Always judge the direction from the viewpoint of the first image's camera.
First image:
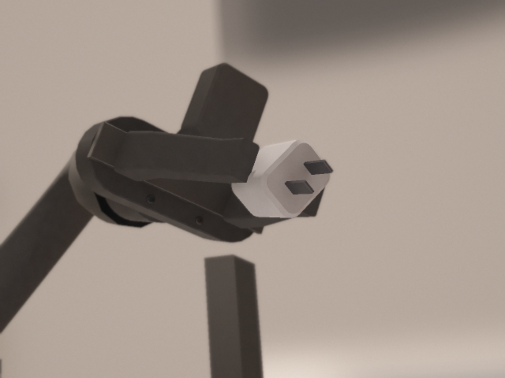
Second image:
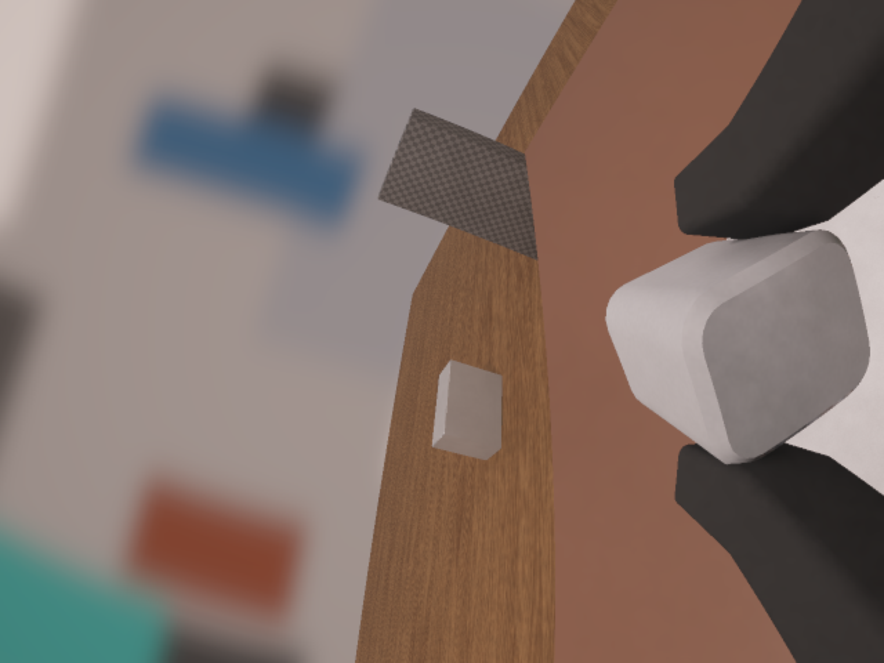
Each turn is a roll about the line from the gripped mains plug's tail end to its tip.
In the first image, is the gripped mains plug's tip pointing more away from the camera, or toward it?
Toward
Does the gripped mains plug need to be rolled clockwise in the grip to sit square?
No
